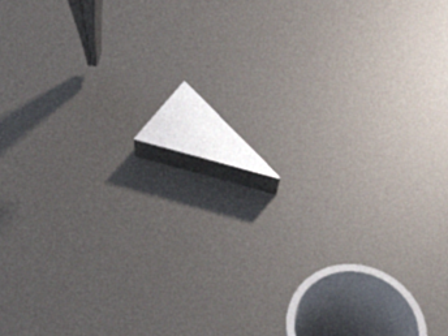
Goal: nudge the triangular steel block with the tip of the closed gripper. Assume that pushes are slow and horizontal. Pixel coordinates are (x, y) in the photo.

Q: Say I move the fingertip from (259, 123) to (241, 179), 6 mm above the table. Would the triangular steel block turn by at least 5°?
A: Yes.
